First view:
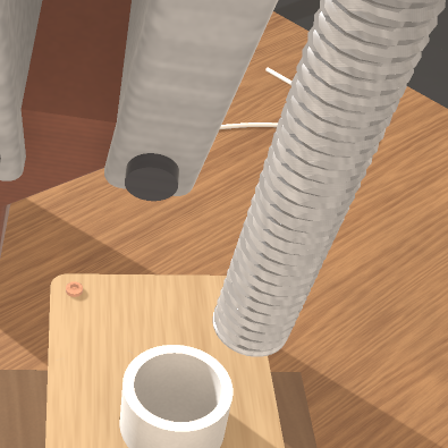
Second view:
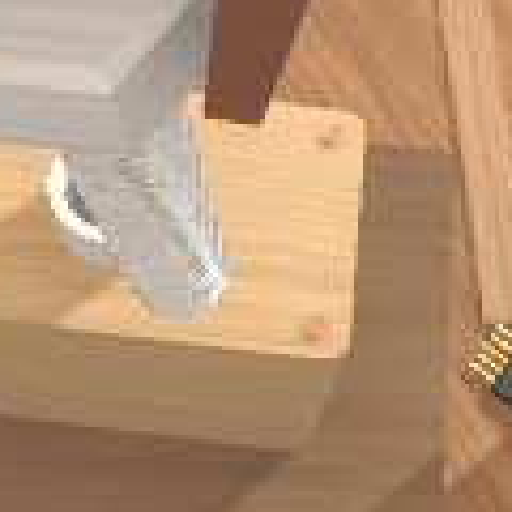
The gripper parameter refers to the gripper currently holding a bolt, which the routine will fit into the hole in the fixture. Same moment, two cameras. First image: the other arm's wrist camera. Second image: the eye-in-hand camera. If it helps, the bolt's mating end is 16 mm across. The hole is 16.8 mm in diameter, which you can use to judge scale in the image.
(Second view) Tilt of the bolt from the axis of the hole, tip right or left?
right
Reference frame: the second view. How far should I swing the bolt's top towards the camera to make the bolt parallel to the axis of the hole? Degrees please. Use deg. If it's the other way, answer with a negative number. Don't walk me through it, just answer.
-3.2
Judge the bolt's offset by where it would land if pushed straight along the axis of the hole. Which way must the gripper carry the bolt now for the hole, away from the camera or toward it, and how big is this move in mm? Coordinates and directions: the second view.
Away from the camera, 17.7 mm.
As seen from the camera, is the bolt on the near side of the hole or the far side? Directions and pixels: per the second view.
near
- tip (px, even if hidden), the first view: x=249, y=326
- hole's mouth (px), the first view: x=177, y=386
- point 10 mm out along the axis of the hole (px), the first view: x=182, y=352
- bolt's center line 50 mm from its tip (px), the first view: x=326, y=138
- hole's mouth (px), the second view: x=112, y=182
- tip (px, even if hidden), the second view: x=179, y=273
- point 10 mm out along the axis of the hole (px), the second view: x=109, y=157
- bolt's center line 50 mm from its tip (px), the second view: x=135, y=160
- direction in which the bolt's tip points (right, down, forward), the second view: [0.05, 0.42, 0.91]
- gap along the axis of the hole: 2.4 mm
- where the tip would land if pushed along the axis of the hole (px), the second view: x=179, y=278
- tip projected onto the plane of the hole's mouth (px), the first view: x=248, y=334
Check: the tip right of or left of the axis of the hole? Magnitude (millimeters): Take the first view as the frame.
right, 11.6 mm
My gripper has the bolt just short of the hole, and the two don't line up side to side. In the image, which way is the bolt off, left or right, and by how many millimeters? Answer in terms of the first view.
Right, 11.6 mm
